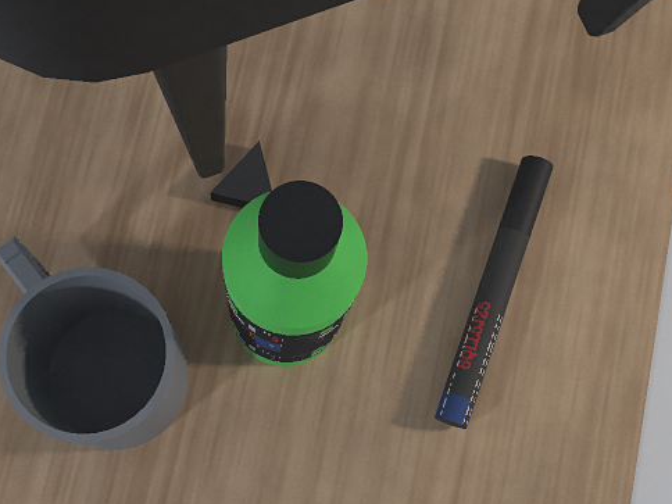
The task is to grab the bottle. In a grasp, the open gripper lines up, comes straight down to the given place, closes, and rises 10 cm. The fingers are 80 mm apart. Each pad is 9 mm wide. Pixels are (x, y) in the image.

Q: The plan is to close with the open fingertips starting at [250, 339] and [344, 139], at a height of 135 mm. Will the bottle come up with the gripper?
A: Yes.
